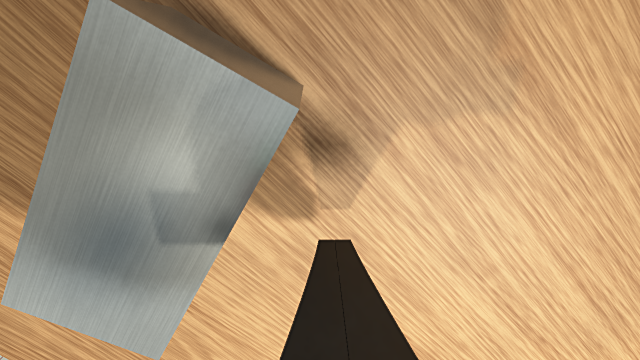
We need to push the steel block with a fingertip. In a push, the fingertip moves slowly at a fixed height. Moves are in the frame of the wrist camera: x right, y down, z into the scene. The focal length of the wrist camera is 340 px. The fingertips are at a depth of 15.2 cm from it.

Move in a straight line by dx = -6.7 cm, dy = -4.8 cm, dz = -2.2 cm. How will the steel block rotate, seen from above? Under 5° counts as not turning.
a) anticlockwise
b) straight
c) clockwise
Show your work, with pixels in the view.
The push goes from (334, 251) to (162, 138).
In the view, it goes mostly left.
The center of mass is at (164, 185).
The push's line passes above the center of mass.
Pushing left, above the center of mass, turns it counterclockwise.
Answer: a
